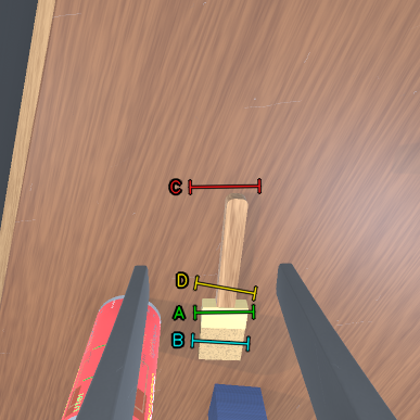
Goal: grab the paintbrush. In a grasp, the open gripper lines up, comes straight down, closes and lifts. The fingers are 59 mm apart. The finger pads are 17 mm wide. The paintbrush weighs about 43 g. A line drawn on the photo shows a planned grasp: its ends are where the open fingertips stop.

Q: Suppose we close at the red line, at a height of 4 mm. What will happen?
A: A finger catches its edge, and pushes it aside.
